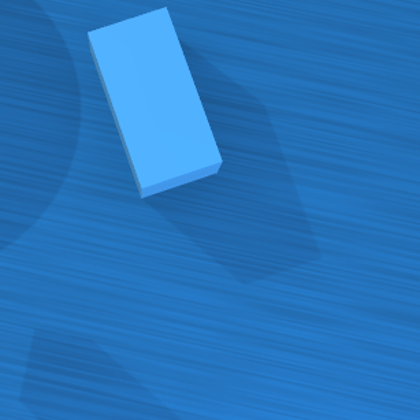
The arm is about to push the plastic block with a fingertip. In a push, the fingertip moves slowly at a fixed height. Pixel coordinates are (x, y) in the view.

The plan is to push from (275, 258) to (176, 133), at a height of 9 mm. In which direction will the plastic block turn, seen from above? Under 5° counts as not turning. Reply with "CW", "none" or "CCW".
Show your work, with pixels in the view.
In the view, it goes mostly up.
The center of mass is at (153, 104).
The push's line passes through the center of mass.
Pushing up, through the center of mass, slides it with almost no turn.
Answer: none
